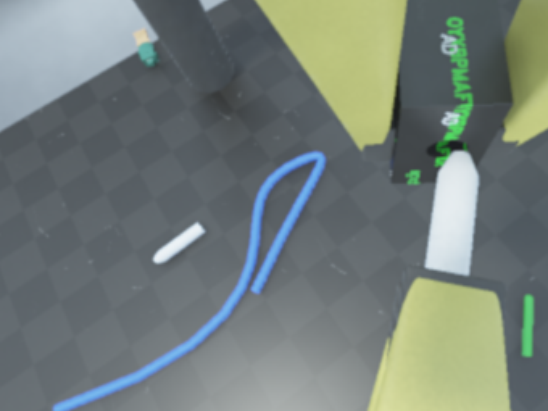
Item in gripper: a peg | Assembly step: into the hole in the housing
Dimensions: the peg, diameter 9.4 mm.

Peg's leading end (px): (460, 155)
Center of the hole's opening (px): (446, 149)
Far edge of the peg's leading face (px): (460, 159)
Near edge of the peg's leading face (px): (460, 151)
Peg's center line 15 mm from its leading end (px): (453, 212)
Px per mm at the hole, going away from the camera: 1.7
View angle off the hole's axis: 65 deg
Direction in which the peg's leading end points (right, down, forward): [0.19, -0.91, 0.36]
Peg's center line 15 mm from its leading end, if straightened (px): (466, 213)
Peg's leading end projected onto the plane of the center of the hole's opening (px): (459, 147)
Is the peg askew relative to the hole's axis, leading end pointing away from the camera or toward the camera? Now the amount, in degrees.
4 deg away
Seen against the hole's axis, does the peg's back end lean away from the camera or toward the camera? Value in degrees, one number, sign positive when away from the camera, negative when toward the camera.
-4
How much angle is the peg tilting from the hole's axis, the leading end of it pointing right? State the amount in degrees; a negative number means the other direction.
+11
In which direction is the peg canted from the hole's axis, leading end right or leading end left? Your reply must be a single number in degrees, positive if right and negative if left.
+11
